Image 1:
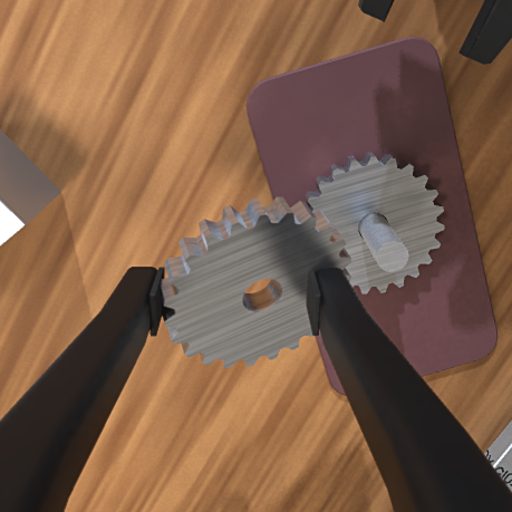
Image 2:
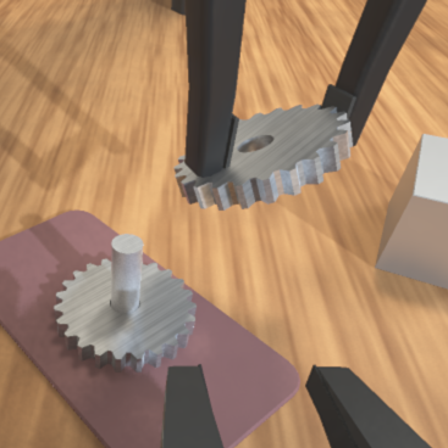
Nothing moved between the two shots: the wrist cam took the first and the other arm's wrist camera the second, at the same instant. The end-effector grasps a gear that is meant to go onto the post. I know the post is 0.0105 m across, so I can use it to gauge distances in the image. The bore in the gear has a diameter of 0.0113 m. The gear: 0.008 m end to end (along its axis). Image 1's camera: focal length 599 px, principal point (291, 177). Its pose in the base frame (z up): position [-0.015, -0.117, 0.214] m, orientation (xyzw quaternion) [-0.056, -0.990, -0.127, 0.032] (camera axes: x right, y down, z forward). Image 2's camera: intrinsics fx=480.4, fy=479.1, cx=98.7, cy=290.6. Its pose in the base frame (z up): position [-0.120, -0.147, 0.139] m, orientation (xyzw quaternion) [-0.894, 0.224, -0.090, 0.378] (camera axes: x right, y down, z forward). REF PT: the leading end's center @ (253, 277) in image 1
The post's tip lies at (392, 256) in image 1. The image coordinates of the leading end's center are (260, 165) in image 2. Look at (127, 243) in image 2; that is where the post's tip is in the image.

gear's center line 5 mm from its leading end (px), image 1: (259, 289)
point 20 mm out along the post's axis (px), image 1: (409, 282)
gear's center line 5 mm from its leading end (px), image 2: (256, 151)
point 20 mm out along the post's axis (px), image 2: (129, 191)
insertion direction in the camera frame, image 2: [0.01, 0.72, 0.70]
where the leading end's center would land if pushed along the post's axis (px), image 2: (246, 219)
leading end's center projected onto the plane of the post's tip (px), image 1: (252, 249)
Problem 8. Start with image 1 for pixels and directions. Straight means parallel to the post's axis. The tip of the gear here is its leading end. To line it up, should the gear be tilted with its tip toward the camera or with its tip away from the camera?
Tilt it 22° with its tip away from the camera.
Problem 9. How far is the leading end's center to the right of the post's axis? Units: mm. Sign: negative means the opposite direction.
-41
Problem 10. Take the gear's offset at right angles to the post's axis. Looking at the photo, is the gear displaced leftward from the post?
Yes
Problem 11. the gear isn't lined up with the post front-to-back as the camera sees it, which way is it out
forward, toward the camera
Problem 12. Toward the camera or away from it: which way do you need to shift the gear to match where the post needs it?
Away
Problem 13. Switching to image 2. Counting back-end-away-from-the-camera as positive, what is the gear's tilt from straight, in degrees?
5 degrees
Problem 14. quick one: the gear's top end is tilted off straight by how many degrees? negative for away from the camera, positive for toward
-5°
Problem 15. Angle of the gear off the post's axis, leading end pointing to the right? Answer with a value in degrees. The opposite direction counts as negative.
24
